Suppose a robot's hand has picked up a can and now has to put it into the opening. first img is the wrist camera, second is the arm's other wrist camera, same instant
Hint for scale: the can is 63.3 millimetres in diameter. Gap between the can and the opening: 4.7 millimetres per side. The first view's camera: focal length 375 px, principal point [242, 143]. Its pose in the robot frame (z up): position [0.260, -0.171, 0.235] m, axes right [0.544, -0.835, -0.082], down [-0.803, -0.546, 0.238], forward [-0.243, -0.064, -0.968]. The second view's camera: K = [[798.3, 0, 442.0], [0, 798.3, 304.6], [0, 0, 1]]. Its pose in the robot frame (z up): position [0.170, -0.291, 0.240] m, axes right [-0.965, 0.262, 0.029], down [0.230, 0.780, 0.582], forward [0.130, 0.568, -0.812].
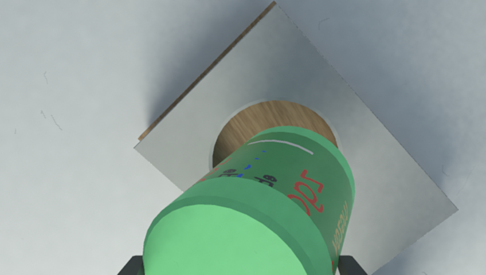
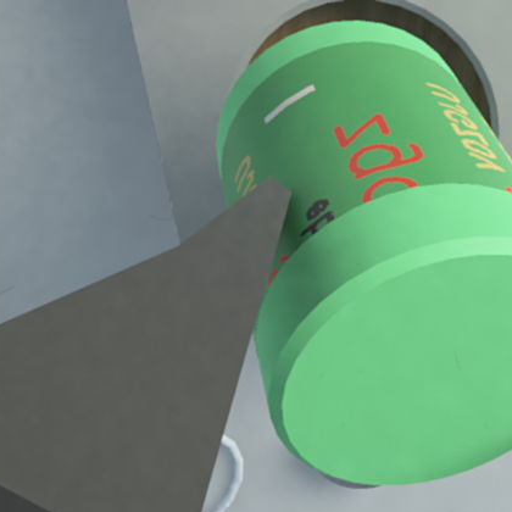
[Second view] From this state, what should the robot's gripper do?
Tilt the can's back end 19.8° left and 9.8° towards the camera, pivoting on its leading end. Shift the can 5 mm right and 5 mm away from the camera. Then slide it straight in.
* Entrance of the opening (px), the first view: [275, 163]
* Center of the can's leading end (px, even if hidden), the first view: [291, 184]
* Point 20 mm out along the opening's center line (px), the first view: [278, 177]
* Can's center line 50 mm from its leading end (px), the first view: [259, 233]
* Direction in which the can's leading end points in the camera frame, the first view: [0.37, -0.30, 0.88]
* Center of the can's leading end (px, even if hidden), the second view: [344, 139]
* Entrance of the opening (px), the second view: [363, 136]
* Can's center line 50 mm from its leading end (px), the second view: [396, 263]
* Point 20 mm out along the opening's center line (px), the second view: [358, 159]
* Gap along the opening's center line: 23 mm
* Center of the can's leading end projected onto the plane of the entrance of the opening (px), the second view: [351, 114]
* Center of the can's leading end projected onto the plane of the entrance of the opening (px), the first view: [286, 167]
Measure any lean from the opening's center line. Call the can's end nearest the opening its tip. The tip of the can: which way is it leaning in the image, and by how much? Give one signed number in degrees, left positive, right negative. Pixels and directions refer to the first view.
-21.2°
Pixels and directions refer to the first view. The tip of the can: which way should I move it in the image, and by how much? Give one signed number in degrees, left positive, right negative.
21.2°
